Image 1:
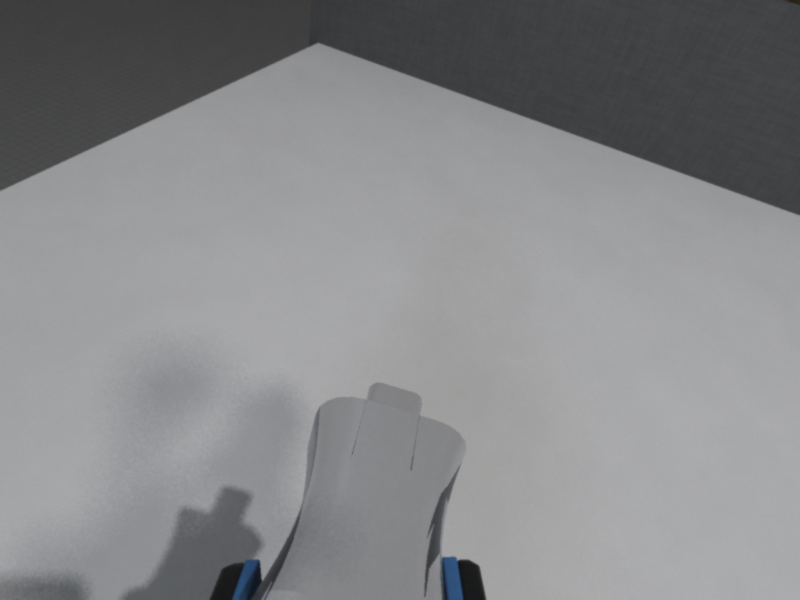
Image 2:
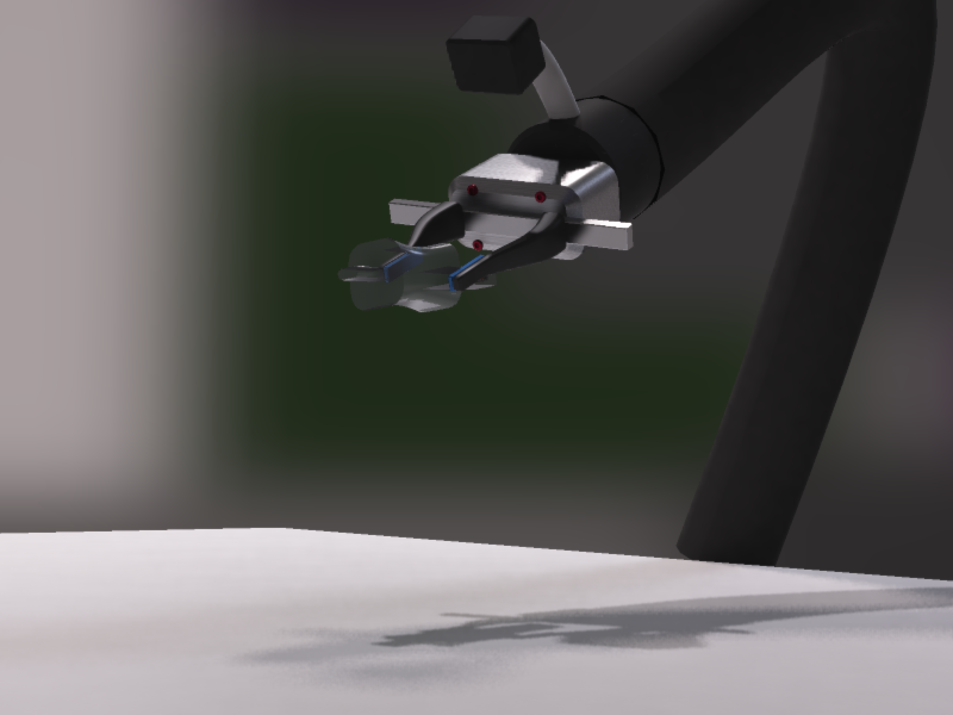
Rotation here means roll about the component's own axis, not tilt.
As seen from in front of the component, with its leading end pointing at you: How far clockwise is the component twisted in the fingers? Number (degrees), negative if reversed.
-15
